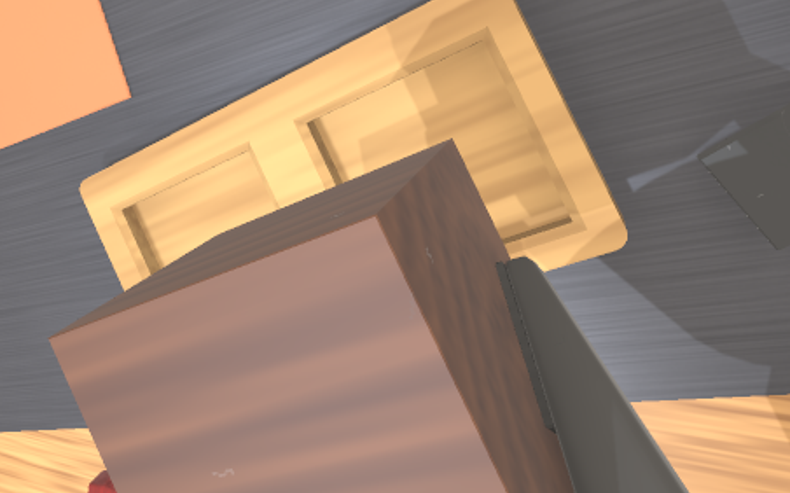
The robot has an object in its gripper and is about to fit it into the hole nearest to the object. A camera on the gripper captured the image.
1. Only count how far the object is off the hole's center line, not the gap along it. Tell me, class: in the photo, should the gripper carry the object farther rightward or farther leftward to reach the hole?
It should carry it farther leftward.
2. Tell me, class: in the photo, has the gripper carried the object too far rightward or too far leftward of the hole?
It has carried it too far rightward.
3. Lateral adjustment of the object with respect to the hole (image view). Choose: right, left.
Left
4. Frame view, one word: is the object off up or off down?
down
